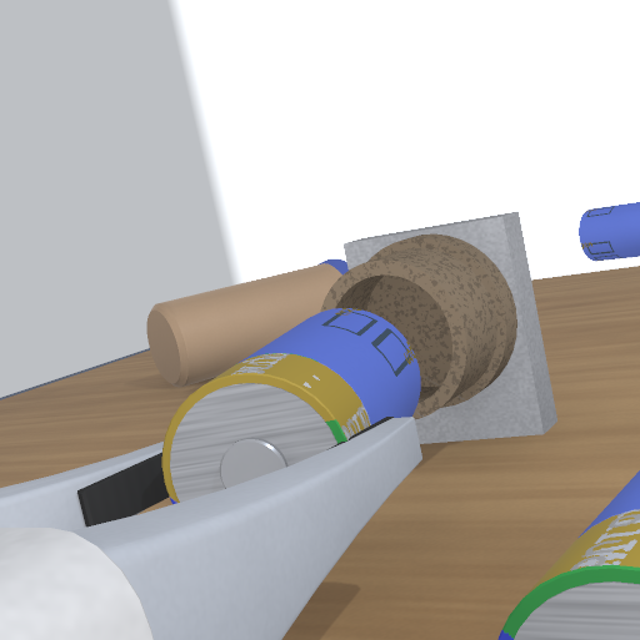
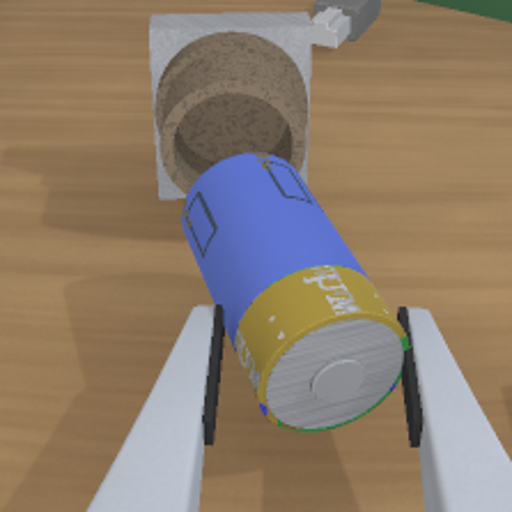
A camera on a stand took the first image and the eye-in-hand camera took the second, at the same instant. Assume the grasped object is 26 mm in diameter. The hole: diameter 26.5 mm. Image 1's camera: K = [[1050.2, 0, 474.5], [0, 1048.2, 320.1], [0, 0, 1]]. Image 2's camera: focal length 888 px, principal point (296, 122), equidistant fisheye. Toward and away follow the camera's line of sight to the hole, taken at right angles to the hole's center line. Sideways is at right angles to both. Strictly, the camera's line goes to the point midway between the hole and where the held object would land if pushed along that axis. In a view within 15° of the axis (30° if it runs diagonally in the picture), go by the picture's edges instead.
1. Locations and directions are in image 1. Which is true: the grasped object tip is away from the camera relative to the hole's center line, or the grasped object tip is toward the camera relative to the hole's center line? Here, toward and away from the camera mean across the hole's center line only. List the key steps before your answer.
Image 1: tip at (348, 379), hole at (390, 341)
Image 2: tip at (244, 208), hole at (233, 147)
Let g be the gap along the axis, d the offset away from image 1's camera, and s the offset downward in image 1
s ≈ 2.7 mm
In image 1 it looks 9.5 mm out along the axis: 0.5 g + 0.87 d - 0.01 s = 9.5
In image 2 it looks 1.7 mm across the axis (right is positive): -0.96 d + 0.29 s = 1.7
Solving: g = 20.7 mm, d = -1.0 mm
So: toward
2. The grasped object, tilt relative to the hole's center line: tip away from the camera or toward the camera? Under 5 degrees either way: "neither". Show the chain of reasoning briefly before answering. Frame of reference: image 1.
Tip at (348, 379)
50 mm back along its center line: (255, 470)
If it were straight, that would be at (167, 476)
The difference has a component of 71.7 px toward the camera
At about 5.89 px/mm, that's 71.7 / 5.89 = 12.2 mm
Its rear end leans asin(12.2 / 50) = 14° that way, so its tip points away from the camera
So: away
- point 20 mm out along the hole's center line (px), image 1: (339, 367)
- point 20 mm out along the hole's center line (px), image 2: (235, 197)
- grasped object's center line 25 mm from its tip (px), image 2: (284, 283)
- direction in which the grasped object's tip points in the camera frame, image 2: [-0.34, -0.46, 0.82]
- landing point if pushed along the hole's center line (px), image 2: (241, 156)
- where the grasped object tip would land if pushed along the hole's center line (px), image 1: (400, 352)
